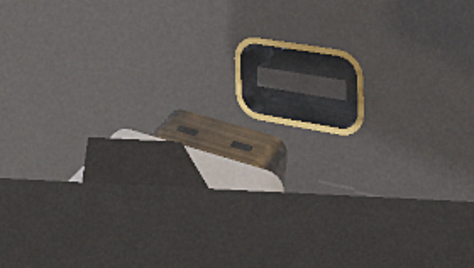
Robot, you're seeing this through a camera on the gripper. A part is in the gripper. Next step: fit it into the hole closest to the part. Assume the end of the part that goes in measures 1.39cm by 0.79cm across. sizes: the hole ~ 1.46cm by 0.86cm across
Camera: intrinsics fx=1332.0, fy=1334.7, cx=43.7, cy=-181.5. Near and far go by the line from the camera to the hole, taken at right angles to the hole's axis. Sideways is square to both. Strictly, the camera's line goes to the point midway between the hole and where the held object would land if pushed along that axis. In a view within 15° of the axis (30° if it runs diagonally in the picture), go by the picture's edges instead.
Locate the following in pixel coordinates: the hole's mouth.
(297, 85)
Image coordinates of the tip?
(225, 153)
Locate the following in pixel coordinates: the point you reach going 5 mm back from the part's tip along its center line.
(208, 174)
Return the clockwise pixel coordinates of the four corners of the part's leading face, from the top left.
(169, 104), (289, 138), (283, 203), (165, 167)
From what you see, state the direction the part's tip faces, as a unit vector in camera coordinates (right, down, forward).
[0.47, -0.25, 0.85]
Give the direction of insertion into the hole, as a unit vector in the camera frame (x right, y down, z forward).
[0.58, -0.15, 0.80]
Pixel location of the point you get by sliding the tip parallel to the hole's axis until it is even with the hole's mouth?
(276, 115)
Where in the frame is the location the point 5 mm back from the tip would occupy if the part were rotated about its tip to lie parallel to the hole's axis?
(203, 169)
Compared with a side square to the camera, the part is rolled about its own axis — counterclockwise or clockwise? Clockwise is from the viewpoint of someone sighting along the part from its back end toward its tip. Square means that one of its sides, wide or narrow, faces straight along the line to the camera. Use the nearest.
counterclockwise
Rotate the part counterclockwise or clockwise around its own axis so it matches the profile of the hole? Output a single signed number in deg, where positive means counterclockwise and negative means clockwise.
+9
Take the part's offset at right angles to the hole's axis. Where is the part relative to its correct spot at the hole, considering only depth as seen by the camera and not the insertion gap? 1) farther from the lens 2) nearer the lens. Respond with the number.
1
